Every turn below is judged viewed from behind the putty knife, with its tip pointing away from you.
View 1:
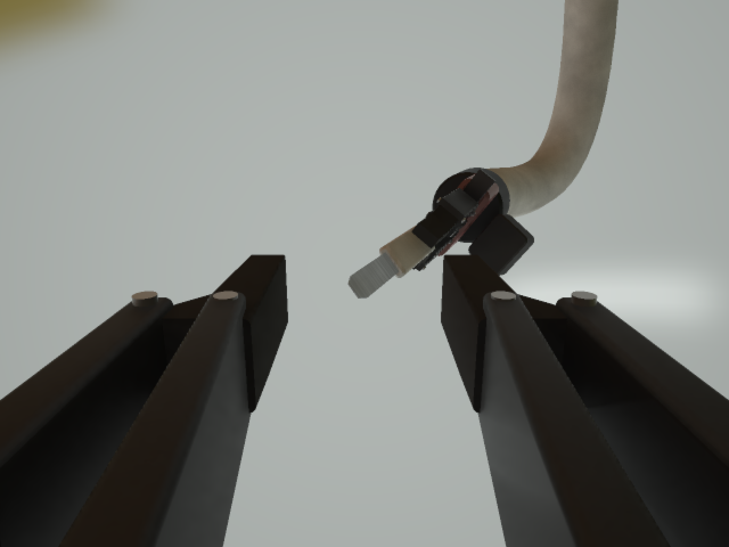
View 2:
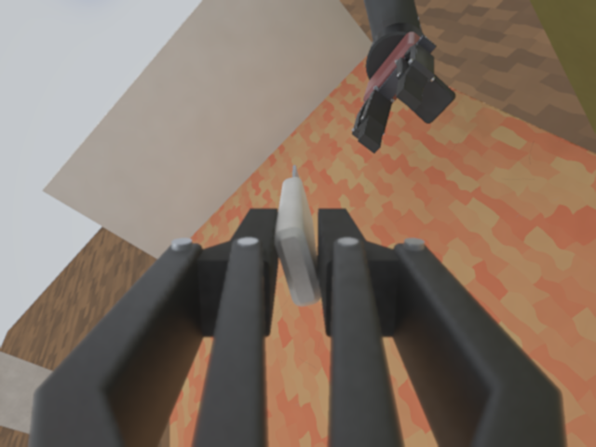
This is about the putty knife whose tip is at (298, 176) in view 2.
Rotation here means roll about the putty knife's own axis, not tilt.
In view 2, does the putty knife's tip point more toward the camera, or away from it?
Away
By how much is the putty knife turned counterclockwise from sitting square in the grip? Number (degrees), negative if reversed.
15
